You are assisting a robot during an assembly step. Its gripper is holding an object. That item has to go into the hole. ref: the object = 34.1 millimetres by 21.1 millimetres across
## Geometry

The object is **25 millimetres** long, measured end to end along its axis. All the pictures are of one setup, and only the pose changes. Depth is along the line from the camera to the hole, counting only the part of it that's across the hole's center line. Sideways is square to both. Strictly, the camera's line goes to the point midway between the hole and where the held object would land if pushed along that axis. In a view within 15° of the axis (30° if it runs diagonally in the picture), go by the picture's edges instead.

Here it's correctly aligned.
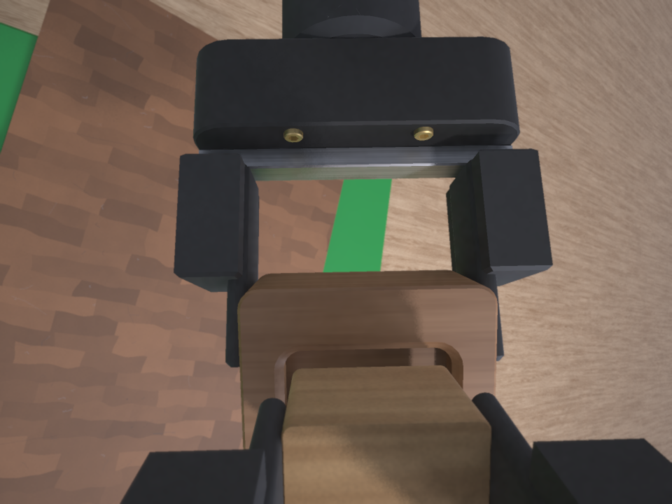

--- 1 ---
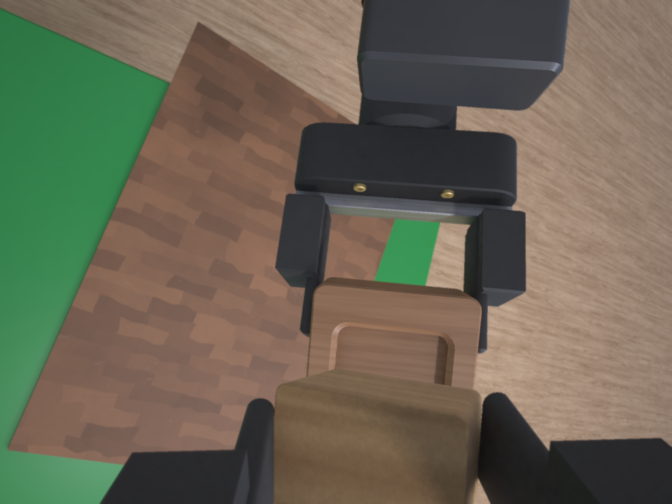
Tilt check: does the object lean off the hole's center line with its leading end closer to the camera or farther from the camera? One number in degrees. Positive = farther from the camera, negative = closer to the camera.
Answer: 12
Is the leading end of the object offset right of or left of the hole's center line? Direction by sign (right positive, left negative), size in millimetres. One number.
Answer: 1
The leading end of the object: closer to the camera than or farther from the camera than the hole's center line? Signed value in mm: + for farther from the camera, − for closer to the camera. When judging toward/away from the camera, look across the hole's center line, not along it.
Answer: -4
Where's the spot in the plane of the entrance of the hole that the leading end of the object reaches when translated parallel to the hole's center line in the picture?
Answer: [390, 356]

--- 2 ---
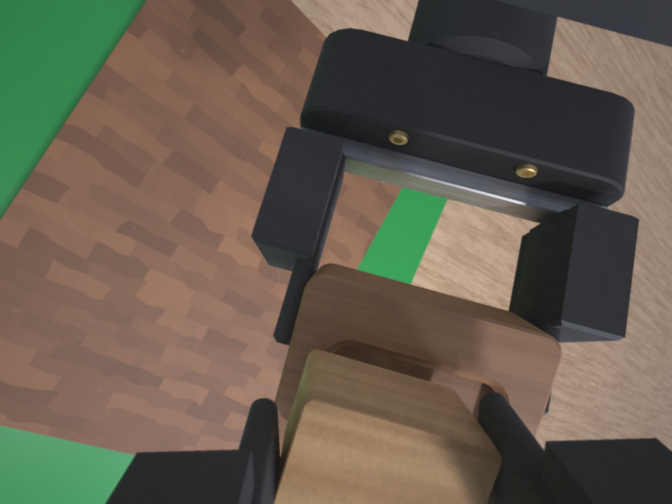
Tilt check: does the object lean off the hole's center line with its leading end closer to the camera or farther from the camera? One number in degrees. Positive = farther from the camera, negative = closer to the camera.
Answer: -2
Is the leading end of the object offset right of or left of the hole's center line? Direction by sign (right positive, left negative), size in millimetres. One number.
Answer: -7
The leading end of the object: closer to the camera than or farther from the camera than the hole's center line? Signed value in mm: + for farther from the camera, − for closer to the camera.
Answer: -4
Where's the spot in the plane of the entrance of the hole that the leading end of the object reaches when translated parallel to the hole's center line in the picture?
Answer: [370, 409]

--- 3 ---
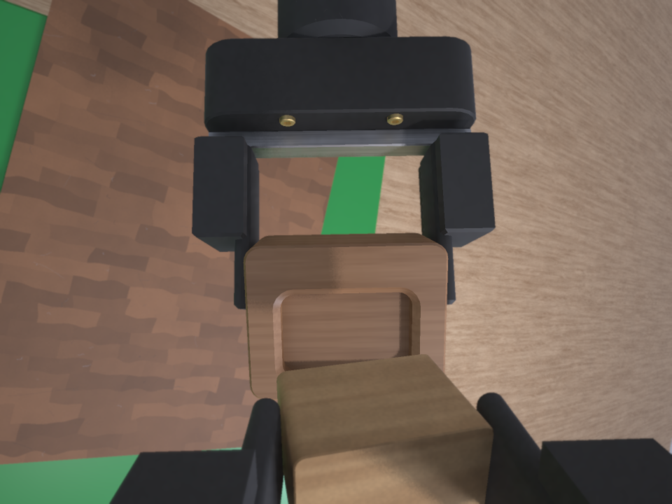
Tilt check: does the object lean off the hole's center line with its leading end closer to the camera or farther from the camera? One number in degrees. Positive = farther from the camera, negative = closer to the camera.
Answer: -9
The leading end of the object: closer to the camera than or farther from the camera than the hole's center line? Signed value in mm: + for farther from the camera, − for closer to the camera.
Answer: 3
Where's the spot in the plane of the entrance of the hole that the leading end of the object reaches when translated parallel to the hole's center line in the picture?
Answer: [347, 348]

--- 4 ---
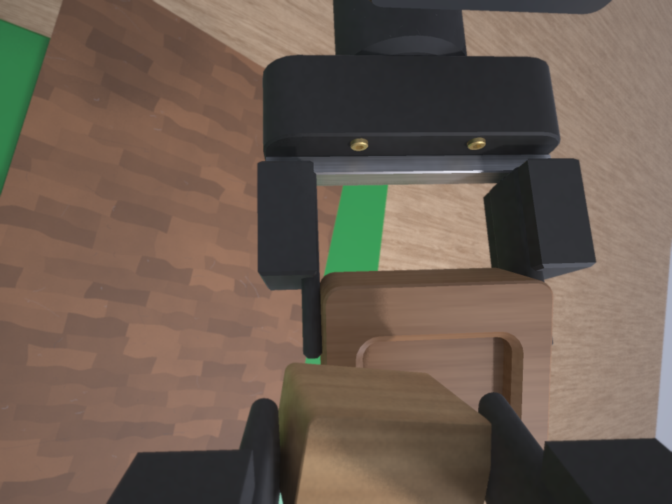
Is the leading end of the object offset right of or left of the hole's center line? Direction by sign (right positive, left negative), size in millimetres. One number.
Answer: -20
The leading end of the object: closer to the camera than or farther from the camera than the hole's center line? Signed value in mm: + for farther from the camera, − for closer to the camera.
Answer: -11
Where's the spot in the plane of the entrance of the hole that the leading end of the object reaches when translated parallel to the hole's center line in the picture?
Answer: [348, 391]

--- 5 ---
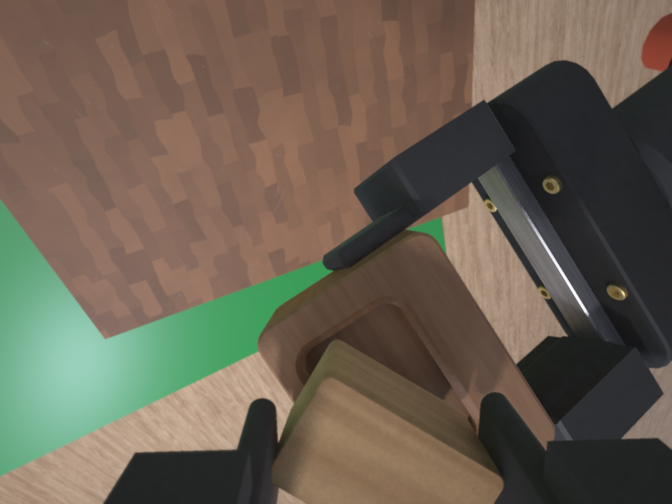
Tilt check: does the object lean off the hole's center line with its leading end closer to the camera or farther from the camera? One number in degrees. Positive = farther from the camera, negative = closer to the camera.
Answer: 3
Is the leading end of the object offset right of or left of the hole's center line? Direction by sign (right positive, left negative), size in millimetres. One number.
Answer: -4
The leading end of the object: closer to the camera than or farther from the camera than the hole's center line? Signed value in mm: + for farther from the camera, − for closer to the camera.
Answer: 2
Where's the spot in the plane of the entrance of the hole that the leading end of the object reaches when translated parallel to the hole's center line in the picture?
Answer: [376, 412]

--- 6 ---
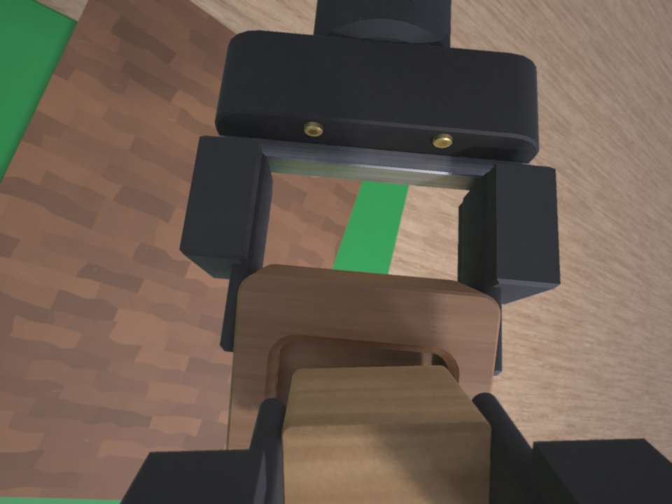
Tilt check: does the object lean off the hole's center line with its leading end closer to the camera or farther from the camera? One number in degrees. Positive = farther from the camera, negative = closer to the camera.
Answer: -2
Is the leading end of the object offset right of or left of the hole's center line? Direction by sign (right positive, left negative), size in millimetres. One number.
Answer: 2
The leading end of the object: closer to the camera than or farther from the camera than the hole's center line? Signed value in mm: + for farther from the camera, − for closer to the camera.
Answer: 1
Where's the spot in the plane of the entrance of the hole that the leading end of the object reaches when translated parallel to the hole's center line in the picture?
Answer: [370, 410]
